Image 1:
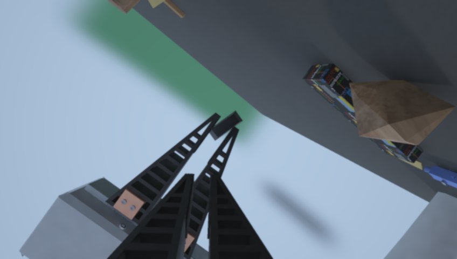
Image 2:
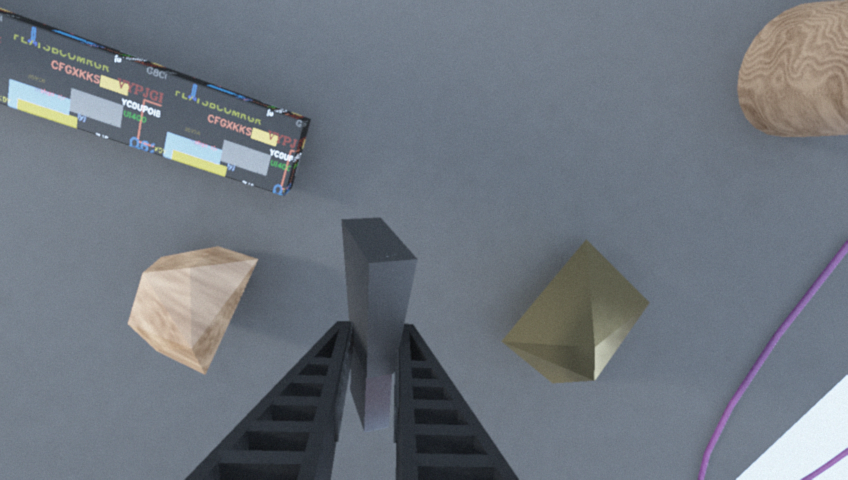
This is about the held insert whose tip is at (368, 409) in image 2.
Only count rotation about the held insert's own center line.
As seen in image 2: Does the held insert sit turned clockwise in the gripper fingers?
No

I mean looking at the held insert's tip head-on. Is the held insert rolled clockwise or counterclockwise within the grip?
Clockwise

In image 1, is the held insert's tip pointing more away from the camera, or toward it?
Toward

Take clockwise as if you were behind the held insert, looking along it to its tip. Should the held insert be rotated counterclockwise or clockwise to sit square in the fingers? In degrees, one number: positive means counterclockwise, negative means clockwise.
-18
